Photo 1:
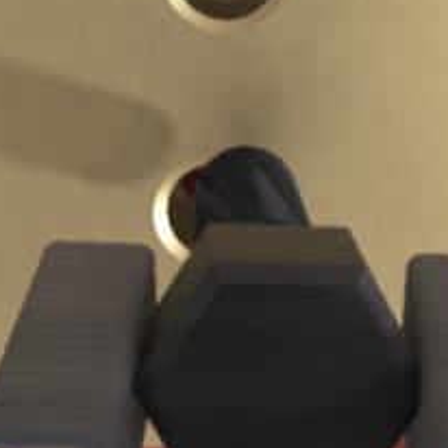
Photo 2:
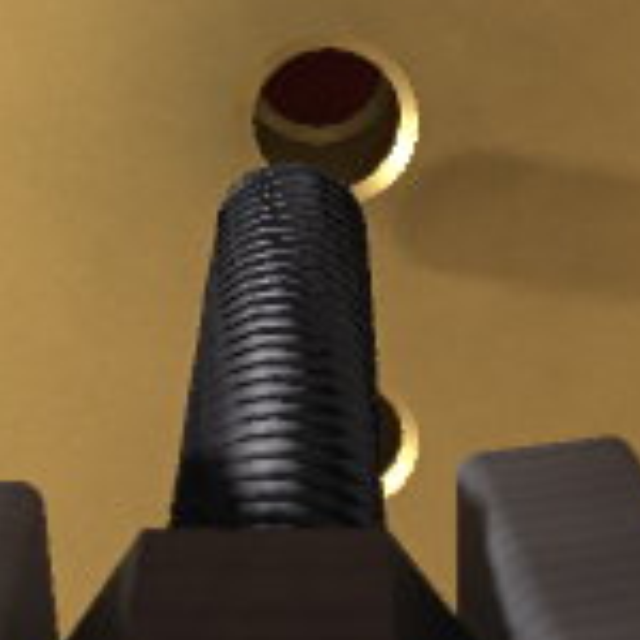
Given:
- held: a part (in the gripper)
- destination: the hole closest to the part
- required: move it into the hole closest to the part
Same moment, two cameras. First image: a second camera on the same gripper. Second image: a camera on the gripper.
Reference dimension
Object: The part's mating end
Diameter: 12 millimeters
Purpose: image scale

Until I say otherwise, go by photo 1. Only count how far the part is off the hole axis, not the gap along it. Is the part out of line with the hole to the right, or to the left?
right
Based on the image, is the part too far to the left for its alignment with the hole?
No
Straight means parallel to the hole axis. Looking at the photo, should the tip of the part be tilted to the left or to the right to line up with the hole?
To the right.
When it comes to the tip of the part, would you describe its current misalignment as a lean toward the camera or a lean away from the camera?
Away
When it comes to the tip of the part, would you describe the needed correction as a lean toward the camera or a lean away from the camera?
Toward
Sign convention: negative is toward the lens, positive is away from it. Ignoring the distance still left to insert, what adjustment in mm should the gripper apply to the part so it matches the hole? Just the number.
5.8
